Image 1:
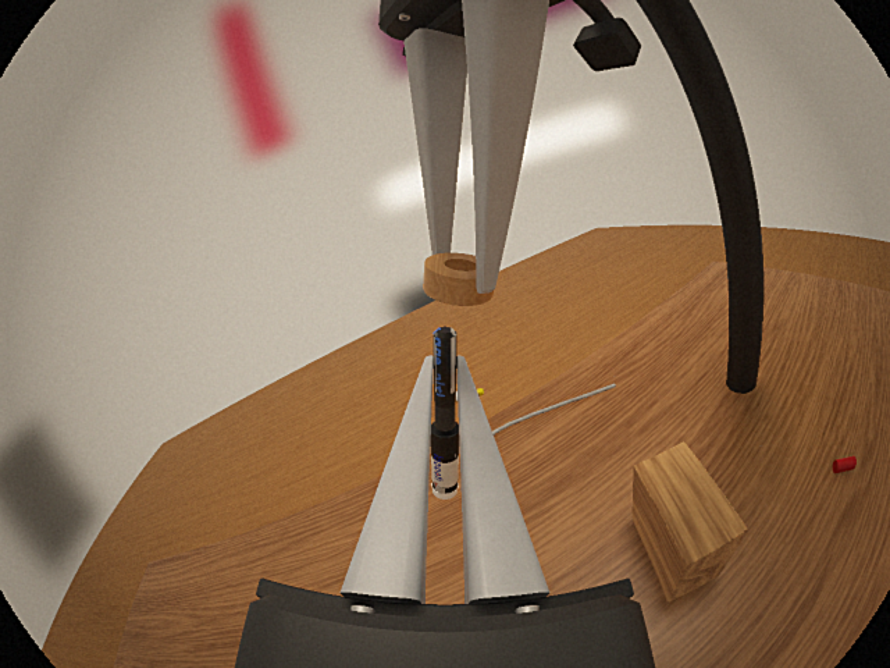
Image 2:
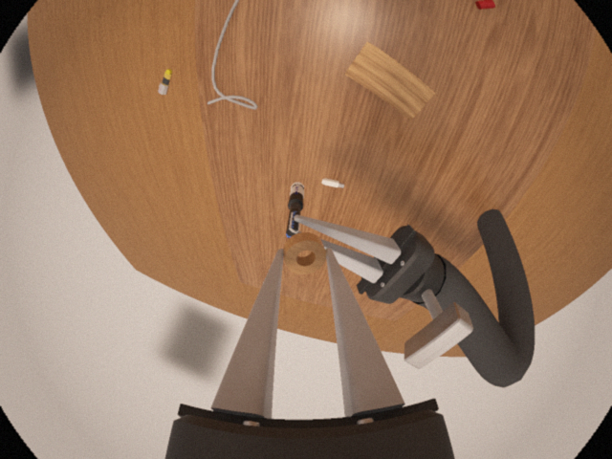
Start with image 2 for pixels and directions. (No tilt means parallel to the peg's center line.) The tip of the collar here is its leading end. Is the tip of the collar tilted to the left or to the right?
The tip is tilted to the left.
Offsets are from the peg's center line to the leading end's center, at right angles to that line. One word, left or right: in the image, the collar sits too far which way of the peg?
right
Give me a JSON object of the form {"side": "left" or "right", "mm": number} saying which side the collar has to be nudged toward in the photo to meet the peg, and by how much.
{"side": "left", "mm": 9.3}
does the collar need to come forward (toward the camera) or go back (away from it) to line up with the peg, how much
back, 2.0 mm
